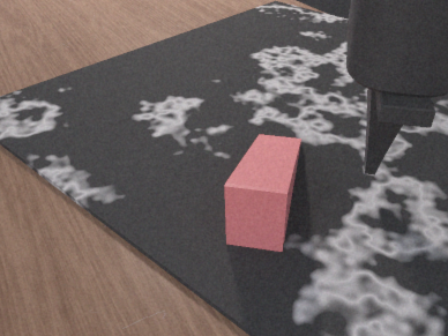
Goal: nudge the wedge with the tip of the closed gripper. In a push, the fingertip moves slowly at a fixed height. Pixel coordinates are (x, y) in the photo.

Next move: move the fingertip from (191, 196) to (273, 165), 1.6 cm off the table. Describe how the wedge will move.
It slides along with almost no turn.
